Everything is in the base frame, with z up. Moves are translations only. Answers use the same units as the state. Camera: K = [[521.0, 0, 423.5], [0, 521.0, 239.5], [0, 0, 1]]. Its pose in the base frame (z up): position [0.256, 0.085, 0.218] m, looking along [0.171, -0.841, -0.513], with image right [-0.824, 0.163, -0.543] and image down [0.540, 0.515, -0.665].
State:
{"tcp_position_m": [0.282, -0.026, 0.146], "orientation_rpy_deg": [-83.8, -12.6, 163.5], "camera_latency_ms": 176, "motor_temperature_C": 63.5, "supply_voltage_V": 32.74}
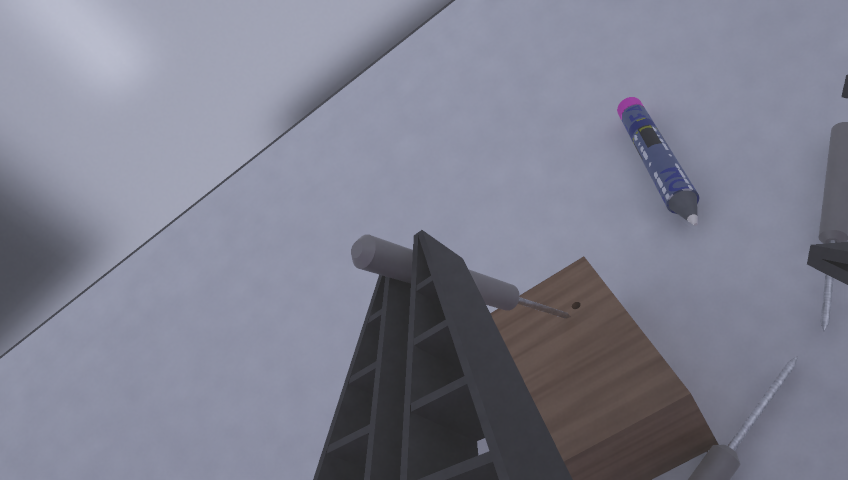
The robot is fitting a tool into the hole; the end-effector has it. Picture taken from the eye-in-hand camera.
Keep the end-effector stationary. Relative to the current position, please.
[0.000, 0.000, 0.000]
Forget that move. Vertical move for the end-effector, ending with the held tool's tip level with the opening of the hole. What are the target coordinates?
[0.282, -0.026, 0.146]
